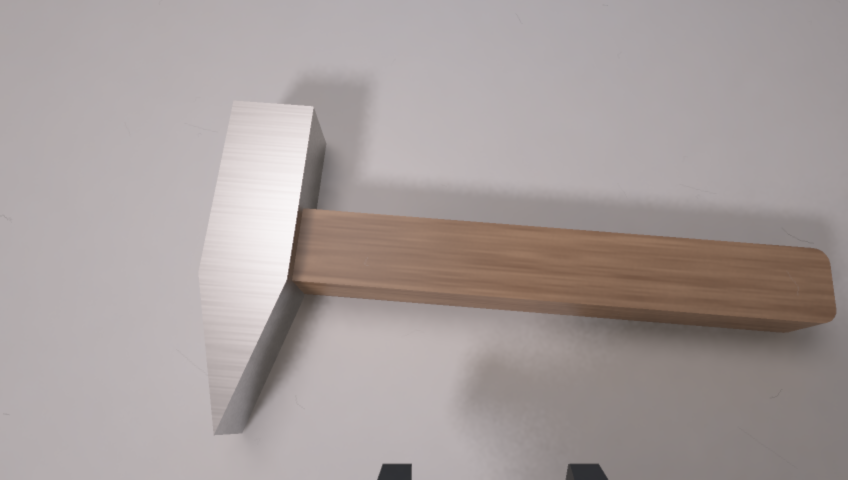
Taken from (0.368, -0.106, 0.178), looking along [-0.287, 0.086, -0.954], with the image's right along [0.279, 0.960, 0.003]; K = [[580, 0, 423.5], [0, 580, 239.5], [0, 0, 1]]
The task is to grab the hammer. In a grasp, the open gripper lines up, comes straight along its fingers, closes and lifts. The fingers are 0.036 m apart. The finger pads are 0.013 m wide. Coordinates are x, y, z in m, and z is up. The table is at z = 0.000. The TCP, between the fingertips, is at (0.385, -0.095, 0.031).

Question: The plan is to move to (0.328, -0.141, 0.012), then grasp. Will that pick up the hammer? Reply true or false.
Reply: true

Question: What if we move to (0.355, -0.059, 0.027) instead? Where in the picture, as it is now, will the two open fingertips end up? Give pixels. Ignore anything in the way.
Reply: (512, 318) and (649, 318)

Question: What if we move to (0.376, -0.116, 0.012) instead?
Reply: (329, 460) and (464, 460)

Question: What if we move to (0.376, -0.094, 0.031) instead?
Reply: (406, 438) and (556, 438)
